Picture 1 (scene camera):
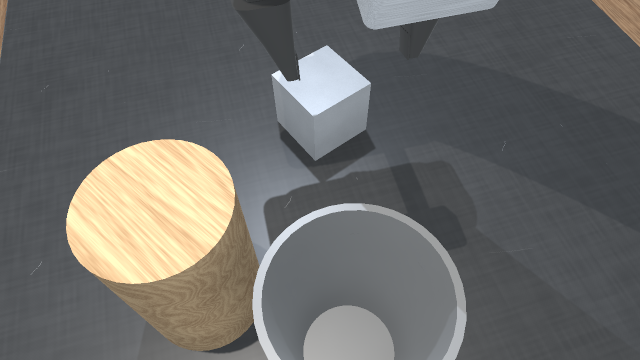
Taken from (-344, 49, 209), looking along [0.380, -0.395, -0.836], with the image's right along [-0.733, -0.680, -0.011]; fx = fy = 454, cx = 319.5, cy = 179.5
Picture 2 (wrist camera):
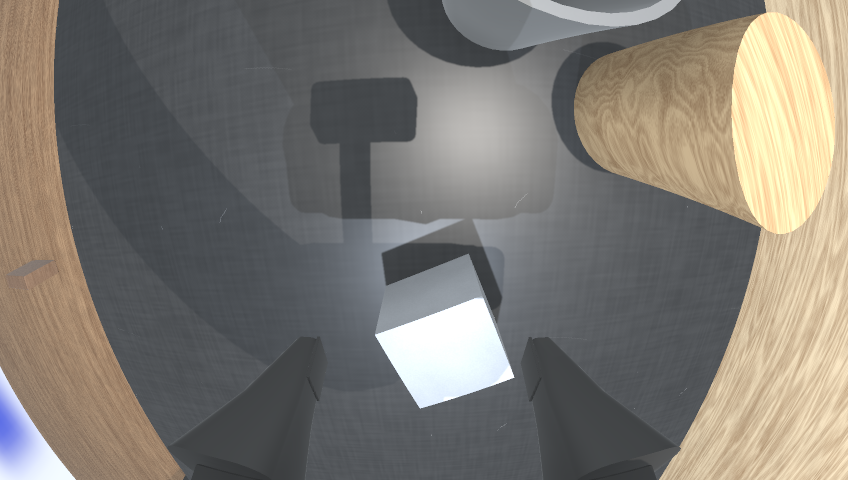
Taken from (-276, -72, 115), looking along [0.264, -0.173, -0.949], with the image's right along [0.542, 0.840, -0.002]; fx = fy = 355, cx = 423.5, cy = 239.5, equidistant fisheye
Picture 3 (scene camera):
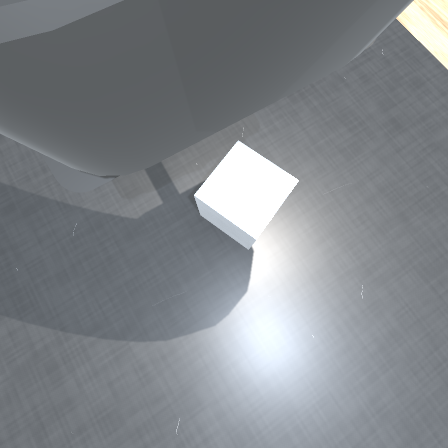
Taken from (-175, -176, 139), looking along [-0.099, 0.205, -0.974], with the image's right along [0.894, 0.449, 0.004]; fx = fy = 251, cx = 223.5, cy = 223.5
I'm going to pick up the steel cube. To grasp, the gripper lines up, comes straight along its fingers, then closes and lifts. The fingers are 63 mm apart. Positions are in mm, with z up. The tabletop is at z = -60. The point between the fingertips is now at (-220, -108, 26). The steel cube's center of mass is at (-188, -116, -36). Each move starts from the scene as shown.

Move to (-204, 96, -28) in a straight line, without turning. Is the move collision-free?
No

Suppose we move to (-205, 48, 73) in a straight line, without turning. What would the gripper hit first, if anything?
Nothing

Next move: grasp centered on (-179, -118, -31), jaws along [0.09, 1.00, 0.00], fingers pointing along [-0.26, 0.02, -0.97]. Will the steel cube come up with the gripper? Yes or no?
Yes
